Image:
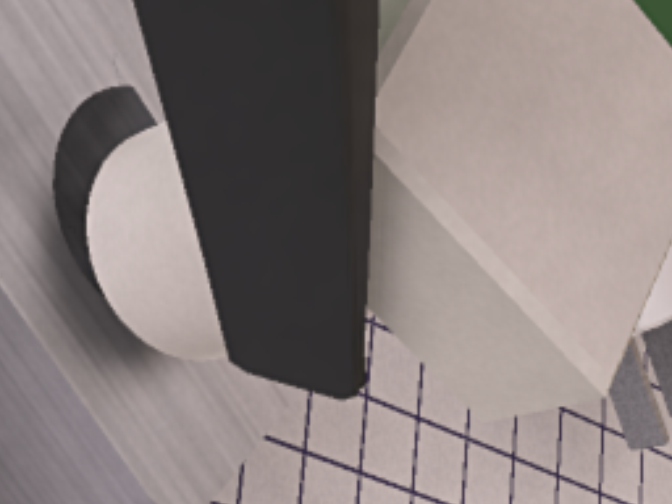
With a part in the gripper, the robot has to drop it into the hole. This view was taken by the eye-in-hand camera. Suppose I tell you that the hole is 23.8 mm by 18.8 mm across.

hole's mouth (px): x=148, y=203
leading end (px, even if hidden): x=182, y=245
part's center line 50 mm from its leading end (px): x=557, y=116
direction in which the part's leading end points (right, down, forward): [-0.69, 0.16, 0.71]
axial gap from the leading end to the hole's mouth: 4.3 mm
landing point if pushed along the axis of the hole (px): x=152, y=253
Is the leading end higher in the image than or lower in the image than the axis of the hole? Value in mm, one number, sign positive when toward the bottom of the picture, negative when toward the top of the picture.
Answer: +4.8
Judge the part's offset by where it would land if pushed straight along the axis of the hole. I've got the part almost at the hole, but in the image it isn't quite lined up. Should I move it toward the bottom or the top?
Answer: top
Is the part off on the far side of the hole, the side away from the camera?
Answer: No
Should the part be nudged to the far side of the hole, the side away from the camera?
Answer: Yes
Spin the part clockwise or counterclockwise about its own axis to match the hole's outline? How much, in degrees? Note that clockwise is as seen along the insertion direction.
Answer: clockwise, 12°
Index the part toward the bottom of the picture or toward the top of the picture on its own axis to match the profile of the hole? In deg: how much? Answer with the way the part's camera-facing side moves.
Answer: up, 12°
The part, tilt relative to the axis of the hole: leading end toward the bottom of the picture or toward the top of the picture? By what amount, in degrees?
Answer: down, 2°
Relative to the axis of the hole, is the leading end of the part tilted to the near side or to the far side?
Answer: far side
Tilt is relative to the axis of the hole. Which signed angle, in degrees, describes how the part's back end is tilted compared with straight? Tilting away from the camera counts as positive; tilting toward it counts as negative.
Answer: -6°
